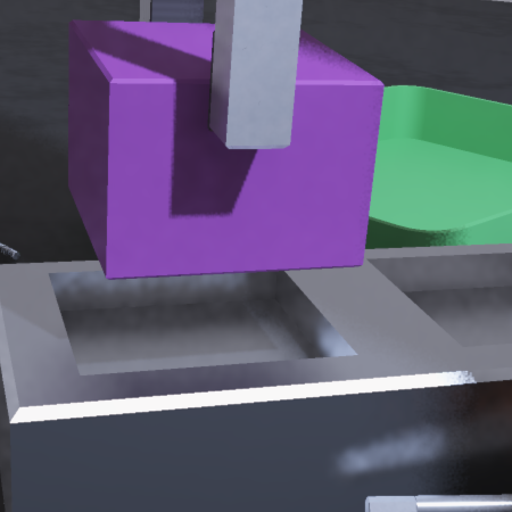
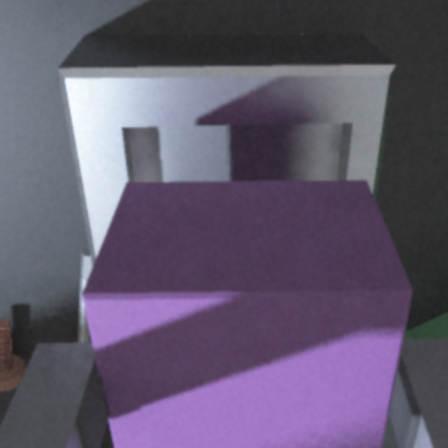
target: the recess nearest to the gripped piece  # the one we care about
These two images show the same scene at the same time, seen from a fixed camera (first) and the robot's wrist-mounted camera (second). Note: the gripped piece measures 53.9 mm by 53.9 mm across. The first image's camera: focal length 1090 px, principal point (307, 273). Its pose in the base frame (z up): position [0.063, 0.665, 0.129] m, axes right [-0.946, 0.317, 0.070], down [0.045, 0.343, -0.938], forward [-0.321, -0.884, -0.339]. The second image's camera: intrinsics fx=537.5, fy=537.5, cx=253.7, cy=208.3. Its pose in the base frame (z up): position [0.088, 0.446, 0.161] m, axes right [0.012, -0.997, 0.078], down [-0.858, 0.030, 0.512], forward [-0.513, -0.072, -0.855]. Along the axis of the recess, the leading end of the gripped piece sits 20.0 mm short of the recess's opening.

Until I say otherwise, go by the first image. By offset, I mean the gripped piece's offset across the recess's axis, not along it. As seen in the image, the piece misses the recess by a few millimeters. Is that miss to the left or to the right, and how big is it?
To the right, 2.4 mm
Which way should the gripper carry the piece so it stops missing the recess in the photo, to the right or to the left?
It should carry it to the left.
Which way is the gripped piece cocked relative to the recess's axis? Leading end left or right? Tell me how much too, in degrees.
Left, 1 degree
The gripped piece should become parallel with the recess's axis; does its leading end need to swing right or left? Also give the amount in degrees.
Right, 1 degree
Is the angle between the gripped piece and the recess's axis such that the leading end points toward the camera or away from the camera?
Away
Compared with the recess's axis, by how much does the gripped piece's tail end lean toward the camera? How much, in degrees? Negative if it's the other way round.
+3
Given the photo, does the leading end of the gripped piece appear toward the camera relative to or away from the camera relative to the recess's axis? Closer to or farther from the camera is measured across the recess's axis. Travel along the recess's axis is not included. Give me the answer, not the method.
Away
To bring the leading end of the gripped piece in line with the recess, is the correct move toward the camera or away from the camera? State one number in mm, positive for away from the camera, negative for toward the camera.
-1.7
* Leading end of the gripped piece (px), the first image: (206, 226)
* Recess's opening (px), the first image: (192, 311)
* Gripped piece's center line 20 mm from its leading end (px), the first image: (211, 140)
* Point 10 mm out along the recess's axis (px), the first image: (194, 270)
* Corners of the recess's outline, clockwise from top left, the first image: (48, 273), (277, 262), (357, 354), (80, 375)
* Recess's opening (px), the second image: (239, 223)
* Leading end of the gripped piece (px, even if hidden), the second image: (247, 274)
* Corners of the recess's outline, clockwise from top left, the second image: (121, 127), (353, 123), (333, 299), (143, 307)
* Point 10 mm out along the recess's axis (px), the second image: (241, 243)
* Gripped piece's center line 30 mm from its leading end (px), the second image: (248, 366)
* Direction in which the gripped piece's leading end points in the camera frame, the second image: [-0.02, -0.51, 0.86]
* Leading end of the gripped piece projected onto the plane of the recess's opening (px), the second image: (243, 231)
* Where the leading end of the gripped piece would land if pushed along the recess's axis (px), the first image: (203, 308)
